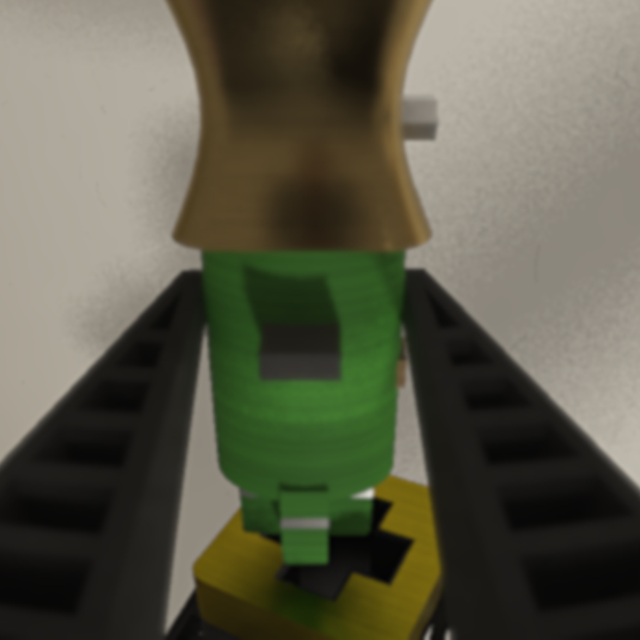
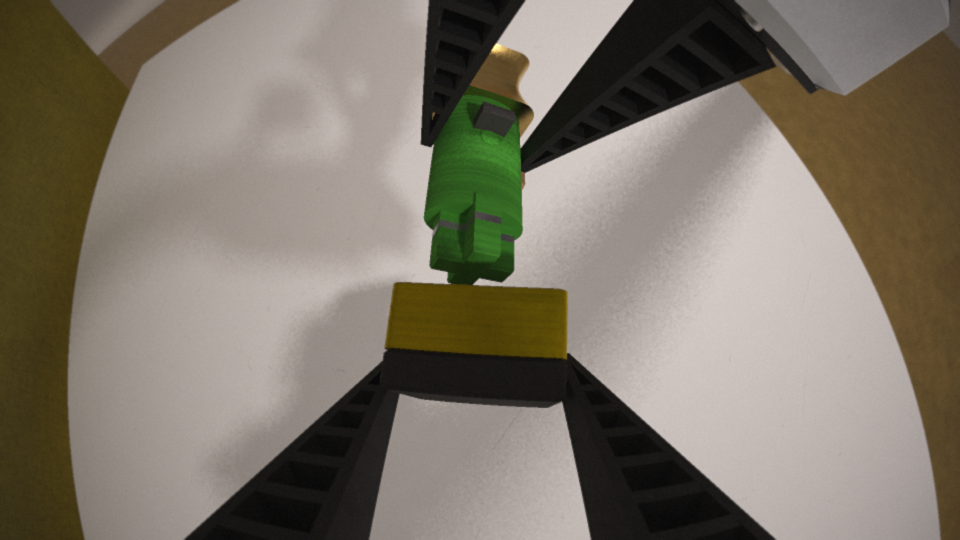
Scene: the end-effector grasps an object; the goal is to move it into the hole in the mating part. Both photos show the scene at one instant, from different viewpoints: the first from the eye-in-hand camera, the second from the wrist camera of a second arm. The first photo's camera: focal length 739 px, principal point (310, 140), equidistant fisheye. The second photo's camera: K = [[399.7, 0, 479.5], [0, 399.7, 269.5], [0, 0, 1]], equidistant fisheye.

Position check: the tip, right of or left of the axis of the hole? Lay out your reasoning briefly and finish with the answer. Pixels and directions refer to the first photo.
Tip at (306, 520), hole at (337, 539)
Gap along the axis ≈ 9.1 mm
Pushed straight in, it lands at (306, 551)
Its miss has a component of 30.1 px left
Scale that way ≈ 5.48 px/mm
Offset = 30.1 / 5.48 = 5.5 mm
So: left
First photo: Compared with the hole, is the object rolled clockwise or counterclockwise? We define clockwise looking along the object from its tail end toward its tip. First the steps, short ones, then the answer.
Across its tip, its midline runs from (247, 519) to (365, 520)
Matched to the hole, that would run from (255, 502) to (360, 538)
So it's rolled about 26° counterclockwise
So: counterclockwise
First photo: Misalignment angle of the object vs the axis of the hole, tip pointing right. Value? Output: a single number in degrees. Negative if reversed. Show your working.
Tip at (306, 520)
50 mm back along its center line: (303, 266)
If it were straight, that would be at (305, 282)
The difference has a component of 3.2 px left
At about 7.25 px/mm, that's 3.2 / 7.25 = 0.4 mm
Its tail end leans asin(0.4 / 50) = 0° that way
So: 0
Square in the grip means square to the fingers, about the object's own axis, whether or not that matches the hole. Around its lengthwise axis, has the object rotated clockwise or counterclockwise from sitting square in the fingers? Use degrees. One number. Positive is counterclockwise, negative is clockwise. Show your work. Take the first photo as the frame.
Across its tip, its midline runs from (247, 519) to (365, 520)
Square in the fingers, that would run from (247, 520) to (365, 519)
So it's rolled about 2° clockwise
So: -2
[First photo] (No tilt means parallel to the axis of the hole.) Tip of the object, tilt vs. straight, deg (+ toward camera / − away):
5°
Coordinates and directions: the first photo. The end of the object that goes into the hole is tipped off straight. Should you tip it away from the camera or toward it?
away
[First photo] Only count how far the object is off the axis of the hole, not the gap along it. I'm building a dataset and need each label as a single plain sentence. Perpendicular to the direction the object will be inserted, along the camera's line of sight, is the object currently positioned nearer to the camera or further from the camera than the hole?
It is positioned nearer to the camera.
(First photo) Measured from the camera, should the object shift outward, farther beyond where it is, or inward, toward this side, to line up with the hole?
Outward
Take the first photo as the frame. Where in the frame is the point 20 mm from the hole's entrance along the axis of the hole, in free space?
(339, 467)
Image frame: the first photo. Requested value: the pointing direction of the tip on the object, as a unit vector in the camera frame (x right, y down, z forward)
[0.01, 0.96, 0.27]
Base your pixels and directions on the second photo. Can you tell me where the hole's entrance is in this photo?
(484, 310)
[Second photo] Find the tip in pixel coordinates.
(471, 271)
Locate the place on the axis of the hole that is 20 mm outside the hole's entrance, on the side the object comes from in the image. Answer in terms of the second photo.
(489, 242)
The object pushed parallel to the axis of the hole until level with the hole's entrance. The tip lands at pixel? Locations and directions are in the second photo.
(468, 304)
